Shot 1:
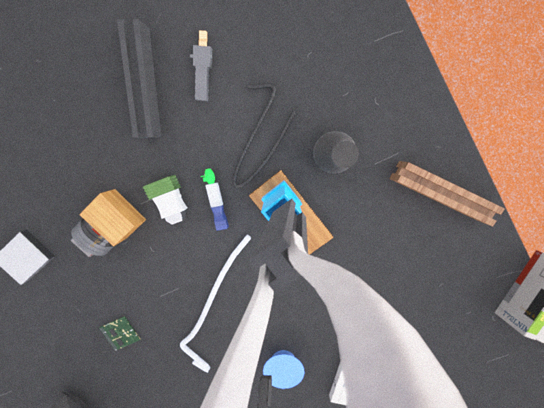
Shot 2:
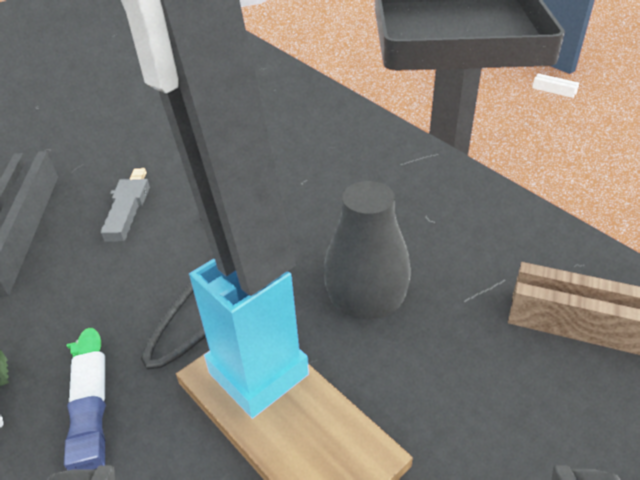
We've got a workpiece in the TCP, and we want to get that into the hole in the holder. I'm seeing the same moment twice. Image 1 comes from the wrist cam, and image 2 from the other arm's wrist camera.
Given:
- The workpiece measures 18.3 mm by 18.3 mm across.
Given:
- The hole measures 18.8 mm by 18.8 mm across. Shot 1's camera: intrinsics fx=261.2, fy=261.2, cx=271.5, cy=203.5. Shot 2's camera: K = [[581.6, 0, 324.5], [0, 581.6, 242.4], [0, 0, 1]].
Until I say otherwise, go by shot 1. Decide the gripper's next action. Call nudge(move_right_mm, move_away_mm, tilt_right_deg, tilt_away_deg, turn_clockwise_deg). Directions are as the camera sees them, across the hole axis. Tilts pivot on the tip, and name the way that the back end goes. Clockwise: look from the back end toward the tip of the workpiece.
nudge(-5.7, 0.1, 5, 2, -1)

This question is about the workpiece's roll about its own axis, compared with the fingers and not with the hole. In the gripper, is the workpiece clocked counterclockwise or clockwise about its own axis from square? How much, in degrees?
11° clockwise

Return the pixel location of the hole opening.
(282,214)

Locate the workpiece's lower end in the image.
(289,214)

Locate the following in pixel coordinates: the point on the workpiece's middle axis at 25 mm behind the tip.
(287,222)

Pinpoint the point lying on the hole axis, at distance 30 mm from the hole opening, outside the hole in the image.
(282,226)

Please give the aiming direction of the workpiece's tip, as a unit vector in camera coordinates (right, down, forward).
[0.11, -0.19, 0.97]

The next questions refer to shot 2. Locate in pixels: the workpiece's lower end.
(256,267)

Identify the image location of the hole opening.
(239,273)

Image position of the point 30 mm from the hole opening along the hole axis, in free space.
(225,200)

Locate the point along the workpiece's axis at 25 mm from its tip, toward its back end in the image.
(240,206)

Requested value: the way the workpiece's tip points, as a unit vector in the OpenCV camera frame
[0.12, 0.75, 0.65]

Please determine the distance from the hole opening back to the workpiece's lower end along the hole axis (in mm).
1.3

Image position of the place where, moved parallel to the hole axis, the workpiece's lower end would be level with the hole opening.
(257,270)

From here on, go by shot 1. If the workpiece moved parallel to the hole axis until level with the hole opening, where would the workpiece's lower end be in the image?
(289,213)

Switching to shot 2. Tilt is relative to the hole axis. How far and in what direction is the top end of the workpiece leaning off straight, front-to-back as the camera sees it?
3° away from the camera

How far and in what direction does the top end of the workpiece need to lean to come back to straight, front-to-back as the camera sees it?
3° toward the camera
